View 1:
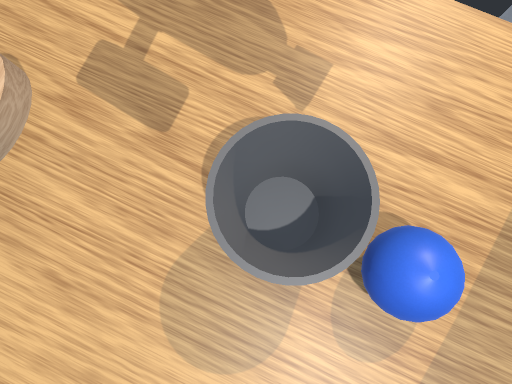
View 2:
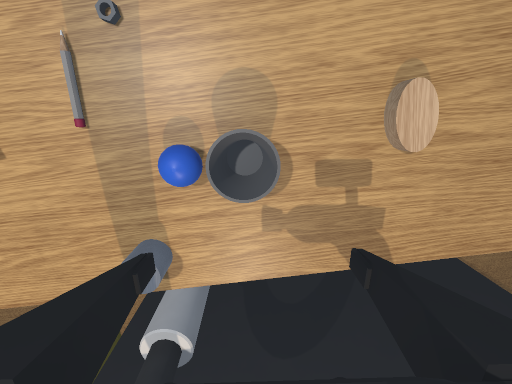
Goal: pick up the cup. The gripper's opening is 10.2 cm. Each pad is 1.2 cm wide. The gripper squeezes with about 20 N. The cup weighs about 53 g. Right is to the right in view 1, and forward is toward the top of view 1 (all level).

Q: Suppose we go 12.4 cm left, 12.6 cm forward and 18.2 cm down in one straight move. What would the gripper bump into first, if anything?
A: Nothing
